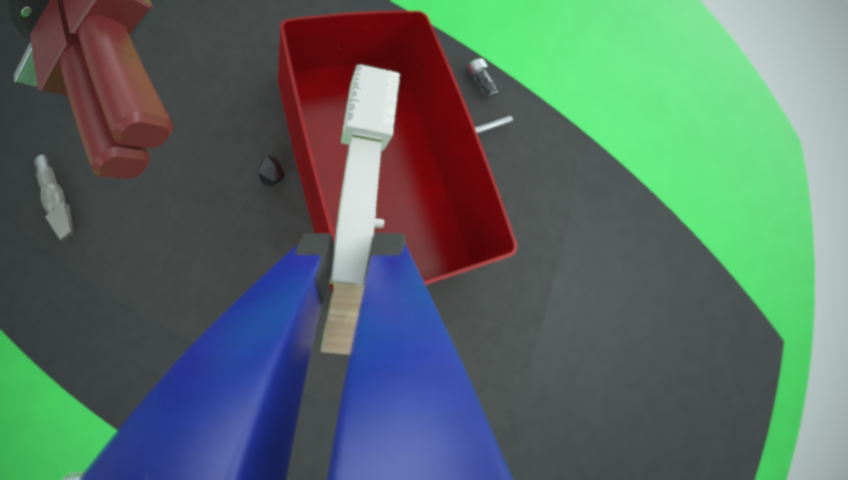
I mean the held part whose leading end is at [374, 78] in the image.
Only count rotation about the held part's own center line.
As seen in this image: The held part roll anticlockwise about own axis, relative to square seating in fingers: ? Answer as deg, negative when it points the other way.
-18.8

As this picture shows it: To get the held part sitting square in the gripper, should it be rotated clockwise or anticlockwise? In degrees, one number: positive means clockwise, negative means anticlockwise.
-18.8

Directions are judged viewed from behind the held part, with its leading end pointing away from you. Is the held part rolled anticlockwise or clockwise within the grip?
Clockwise

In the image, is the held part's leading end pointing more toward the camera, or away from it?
Away
